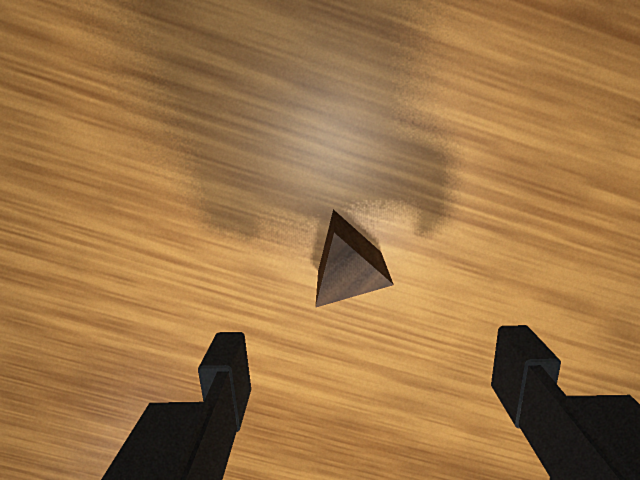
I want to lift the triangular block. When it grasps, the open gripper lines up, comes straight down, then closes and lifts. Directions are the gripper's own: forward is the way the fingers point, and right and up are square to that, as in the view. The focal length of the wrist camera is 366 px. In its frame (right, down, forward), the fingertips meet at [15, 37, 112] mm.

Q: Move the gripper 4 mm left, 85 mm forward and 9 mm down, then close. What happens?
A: It's held firmly, and lifts cleanly.
